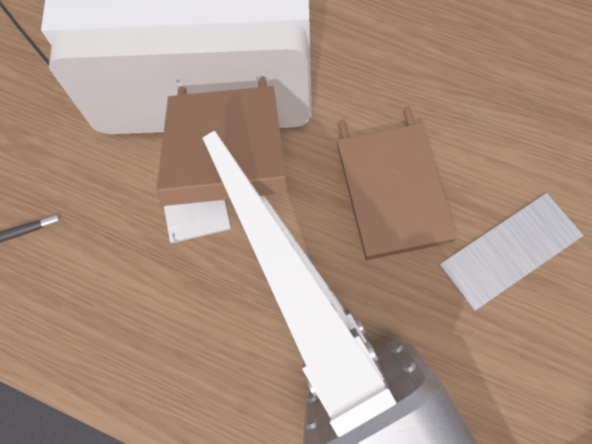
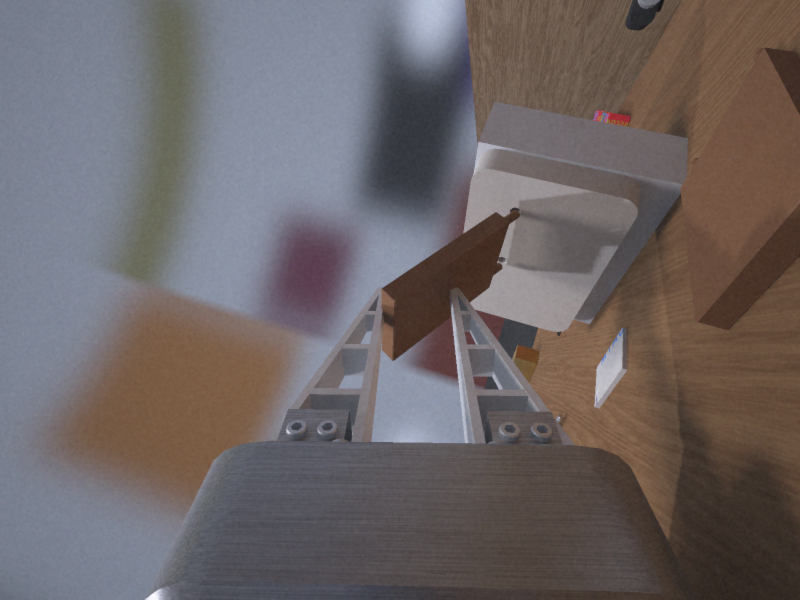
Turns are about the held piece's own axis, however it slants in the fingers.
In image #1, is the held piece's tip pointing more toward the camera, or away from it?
away
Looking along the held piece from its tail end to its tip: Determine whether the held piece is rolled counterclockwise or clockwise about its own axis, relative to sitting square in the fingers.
clockwise
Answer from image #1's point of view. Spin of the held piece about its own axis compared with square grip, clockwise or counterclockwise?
clockwise
